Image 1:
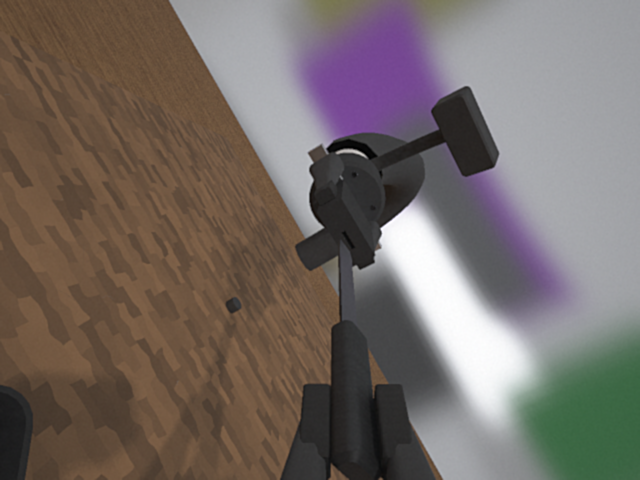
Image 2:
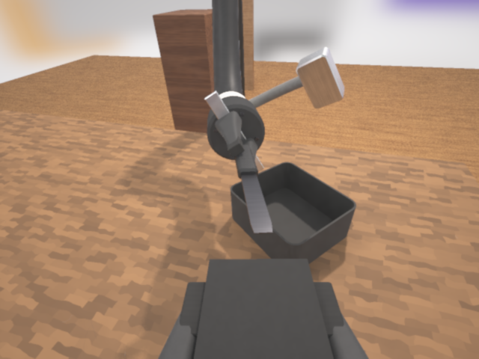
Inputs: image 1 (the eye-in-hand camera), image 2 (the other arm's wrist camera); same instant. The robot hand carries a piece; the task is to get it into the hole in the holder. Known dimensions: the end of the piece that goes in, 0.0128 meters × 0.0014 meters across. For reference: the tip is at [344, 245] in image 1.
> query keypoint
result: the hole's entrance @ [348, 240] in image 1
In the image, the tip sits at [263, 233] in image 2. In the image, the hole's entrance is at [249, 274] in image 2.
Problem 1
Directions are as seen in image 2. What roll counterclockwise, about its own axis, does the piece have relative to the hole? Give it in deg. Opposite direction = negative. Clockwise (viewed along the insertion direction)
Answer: 3

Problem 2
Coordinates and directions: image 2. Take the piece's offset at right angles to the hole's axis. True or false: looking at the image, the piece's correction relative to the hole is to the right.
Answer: False

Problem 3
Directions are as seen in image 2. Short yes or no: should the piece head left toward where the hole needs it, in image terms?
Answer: Yes

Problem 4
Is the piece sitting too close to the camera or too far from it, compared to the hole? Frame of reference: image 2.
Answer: Too close

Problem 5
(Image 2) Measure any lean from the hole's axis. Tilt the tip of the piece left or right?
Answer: Left

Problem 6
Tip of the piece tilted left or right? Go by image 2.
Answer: Right

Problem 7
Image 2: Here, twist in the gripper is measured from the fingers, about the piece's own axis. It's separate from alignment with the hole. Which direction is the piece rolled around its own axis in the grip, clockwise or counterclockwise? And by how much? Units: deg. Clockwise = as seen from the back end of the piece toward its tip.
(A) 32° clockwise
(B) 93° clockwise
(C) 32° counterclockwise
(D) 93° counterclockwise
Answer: C
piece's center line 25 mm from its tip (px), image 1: [345, 269]
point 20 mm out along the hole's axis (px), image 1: [347, 253]
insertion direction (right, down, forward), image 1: [0.08, -0.39, 0.91]
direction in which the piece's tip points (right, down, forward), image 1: [0.03, -0.49, 0.87]
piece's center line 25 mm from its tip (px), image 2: [256, 207]
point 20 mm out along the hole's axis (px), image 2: [249, 245]
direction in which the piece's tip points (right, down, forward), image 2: [0.09, 0.49, -0.87]
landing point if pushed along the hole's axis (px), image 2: [266, 270]
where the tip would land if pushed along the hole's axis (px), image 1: [345, 228]

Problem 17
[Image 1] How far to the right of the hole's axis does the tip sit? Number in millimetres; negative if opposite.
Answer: -2.3

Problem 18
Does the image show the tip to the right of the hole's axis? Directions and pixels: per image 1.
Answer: no
